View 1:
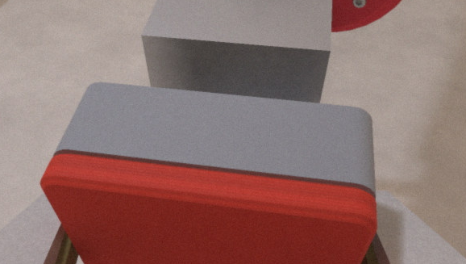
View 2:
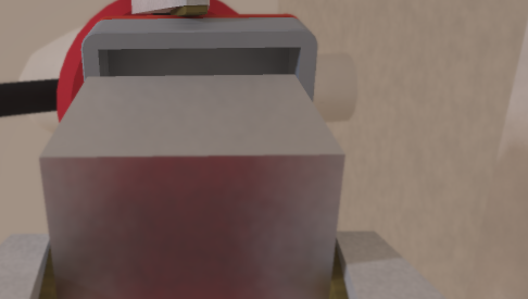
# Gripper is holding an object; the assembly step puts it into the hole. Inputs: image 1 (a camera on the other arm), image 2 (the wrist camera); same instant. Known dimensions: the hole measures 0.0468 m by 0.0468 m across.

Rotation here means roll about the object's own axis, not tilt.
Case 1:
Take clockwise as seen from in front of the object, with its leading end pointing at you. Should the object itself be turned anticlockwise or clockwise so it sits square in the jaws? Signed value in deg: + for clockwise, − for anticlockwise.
0

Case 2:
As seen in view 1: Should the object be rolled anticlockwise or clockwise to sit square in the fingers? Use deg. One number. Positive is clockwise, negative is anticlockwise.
0

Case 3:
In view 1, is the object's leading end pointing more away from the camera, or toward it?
Toward
